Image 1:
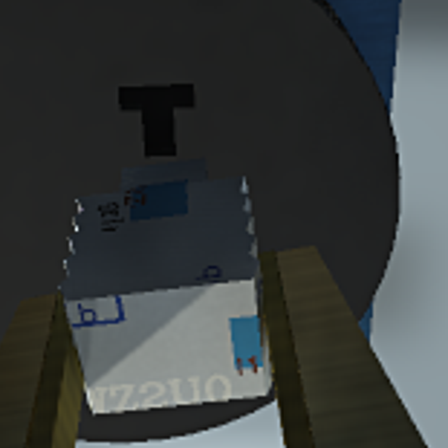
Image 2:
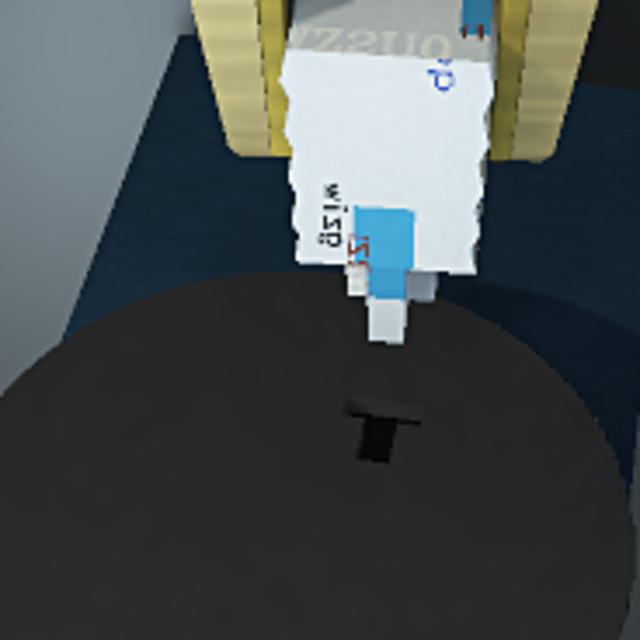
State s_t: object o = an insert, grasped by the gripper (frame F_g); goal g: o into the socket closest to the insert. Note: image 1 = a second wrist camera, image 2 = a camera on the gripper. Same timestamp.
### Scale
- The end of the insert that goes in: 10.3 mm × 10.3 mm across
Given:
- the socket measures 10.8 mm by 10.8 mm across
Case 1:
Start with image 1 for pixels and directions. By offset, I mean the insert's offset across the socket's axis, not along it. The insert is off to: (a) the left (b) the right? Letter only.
b
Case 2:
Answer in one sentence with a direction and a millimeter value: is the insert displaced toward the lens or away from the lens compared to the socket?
It is displaced 1.7 mm away from the lens.
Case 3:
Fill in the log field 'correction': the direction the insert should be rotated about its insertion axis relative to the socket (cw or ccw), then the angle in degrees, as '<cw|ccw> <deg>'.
cw 5
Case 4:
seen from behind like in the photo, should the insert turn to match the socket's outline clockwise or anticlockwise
clockwise
